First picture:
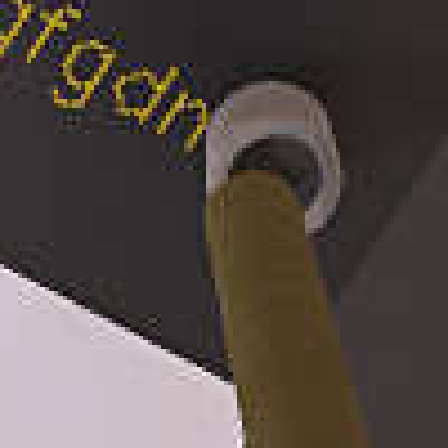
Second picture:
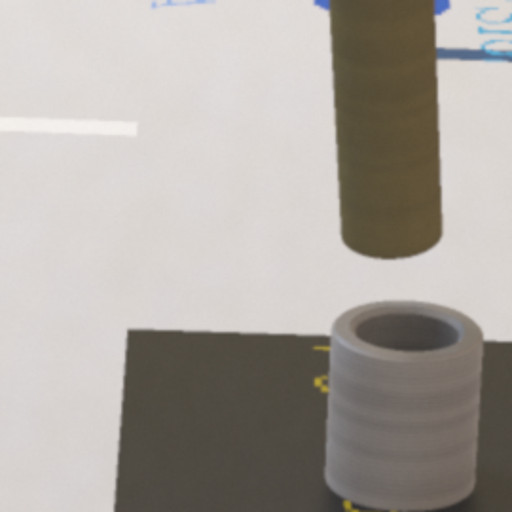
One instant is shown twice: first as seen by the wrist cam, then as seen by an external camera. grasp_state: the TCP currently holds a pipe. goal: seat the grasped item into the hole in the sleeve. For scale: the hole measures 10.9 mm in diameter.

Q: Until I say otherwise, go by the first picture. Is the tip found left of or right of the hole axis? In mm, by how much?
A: 3.1 mm left
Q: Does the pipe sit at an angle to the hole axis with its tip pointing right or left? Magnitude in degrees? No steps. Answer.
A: 3° left
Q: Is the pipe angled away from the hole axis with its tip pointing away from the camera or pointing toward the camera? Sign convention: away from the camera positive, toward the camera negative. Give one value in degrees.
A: -9
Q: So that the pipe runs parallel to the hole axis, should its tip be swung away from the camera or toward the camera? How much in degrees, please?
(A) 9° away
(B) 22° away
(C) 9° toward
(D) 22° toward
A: A
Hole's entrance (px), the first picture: [275, 182]
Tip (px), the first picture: [251, 213]
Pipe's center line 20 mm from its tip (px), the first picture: [273, 302]
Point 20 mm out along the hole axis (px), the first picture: [283, 238]
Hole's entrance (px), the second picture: [407, 328]
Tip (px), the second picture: [391, 233]
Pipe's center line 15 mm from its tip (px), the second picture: [386, 105]
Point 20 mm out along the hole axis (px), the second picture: [416, 148]
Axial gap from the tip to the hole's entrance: 9.7 mm
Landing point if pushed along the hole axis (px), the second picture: [387, 319]
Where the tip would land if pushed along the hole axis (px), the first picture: [249, 187]
